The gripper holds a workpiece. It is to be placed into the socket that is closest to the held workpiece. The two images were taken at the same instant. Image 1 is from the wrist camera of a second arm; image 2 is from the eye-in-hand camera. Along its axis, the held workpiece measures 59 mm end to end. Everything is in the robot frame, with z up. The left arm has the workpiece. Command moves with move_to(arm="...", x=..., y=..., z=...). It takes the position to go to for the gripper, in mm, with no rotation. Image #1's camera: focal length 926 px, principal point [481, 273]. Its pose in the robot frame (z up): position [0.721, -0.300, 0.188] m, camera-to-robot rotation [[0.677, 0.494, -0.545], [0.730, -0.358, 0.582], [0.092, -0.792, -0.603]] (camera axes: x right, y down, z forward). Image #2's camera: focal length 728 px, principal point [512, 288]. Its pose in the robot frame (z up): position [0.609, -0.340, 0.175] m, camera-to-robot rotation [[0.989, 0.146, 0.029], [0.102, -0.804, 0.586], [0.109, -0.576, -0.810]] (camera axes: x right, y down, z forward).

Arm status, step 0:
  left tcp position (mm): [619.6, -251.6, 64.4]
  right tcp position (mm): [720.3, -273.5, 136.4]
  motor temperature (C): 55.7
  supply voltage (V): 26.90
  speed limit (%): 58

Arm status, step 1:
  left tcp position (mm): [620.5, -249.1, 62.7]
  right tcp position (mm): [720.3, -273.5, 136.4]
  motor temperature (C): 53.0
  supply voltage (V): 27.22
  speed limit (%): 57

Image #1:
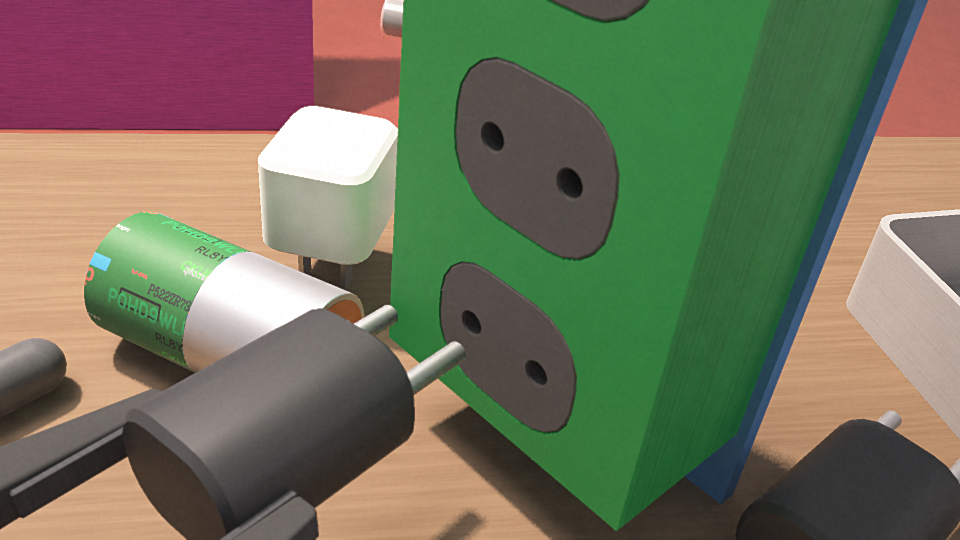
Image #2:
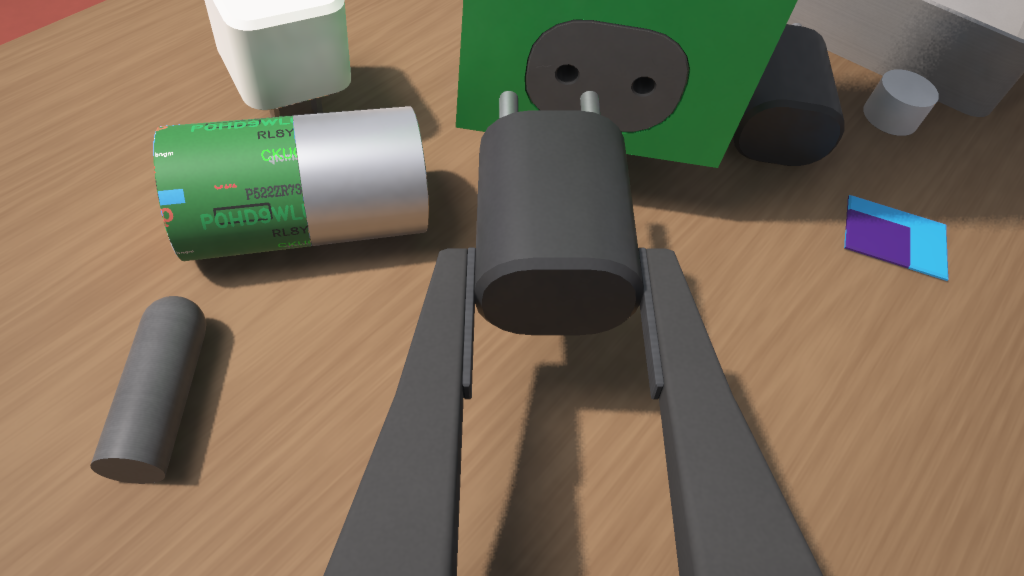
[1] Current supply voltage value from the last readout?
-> 27.22 V

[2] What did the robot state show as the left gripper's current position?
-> [620.5, -249.1, 62.7]

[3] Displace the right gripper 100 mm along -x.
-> move_to(arm="right", x=620.3, y=-273.5, z=136.4)

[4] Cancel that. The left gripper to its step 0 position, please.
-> move_to(arm="left", x=619.6, y=-251.6, z=64.4)
